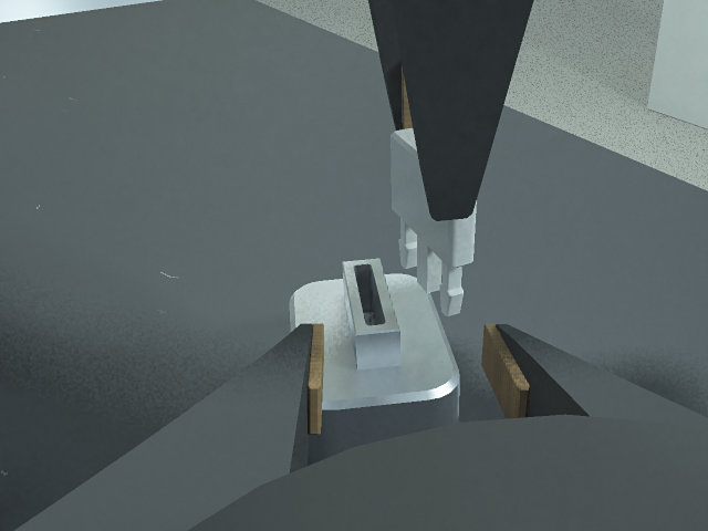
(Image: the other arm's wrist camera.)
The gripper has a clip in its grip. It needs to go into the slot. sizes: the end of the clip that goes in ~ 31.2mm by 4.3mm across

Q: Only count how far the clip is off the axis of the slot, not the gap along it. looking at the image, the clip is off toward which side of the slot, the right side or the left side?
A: the right side
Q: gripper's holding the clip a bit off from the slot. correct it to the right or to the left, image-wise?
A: to the left
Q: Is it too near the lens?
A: Yes
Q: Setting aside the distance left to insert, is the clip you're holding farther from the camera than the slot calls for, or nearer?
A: Nearer
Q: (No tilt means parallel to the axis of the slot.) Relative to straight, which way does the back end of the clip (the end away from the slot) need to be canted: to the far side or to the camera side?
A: Far side
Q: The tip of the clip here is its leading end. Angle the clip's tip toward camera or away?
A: toward
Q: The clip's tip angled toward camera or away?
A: away
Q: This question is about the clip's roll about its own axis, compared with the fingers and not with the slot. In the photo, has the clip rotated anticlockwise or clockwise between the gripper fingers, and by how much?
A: It has rotated 15.7° anticlockwise between the fingers.
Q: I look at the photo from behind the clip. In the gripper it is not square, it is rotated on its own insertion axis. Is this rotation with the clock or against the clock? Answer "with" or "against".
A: against
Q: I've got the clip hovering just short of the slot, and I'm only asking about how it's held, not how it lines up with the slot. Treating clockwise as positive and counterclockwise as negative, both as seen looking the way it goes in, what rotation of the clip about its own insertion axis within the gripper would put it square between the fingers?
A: 15.7°
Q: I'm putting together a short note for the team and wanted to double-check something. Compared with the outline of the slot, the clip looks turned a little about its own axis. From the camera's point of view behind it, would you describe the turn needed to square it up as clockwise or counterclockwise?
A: Clockwise
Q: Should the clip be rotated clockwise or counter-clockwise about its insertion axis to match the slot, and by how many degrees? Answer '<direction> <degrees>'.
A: clockwise 15.7
